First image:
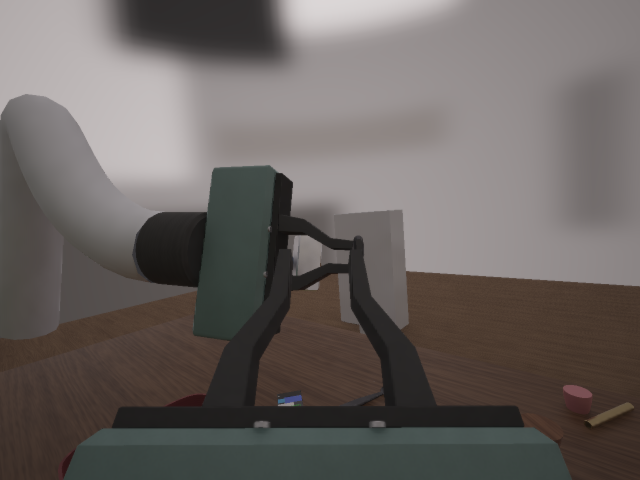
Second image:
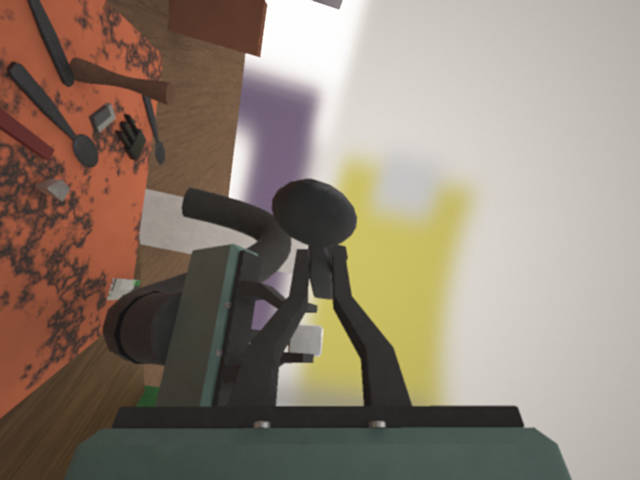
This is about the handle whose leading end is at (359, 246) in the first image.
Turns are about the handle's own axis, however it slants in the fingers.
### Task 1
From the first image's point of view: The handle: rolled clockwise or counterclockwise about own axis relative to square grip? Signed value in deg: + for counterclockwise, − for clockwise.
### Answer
+8

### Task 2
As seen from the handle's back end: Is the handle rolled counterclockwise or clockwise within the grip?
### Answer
clockwise

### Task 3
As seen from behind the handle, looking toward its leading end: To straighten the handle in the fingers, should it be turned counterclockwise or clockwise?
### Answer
counterclockwise

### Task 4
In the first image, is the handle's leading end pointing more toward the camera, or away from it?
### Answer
toward

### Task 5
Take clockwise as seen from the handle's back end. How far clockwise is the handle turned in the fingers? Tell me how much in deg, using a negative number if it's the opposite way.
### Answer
+8
